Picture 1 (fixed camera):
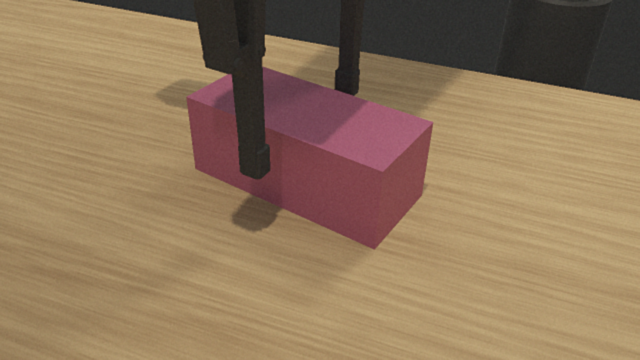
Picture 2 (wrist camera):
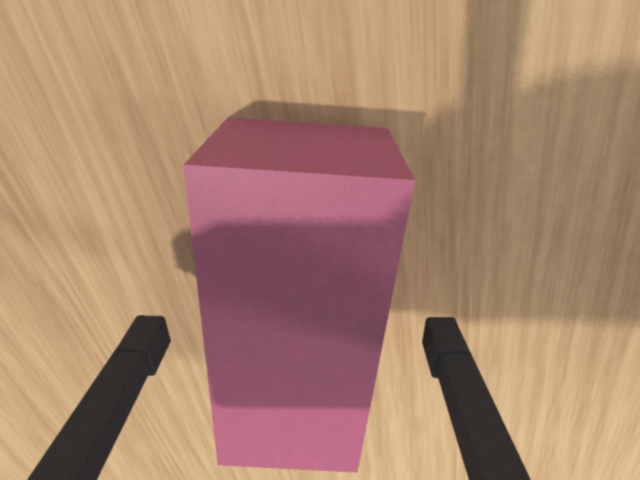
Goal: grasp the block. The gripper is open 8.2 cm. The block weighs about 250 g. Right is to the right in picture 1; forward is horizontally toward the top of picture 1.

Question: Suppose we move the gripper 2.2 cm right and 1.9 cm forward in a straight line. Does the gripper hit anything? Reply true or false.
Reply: true
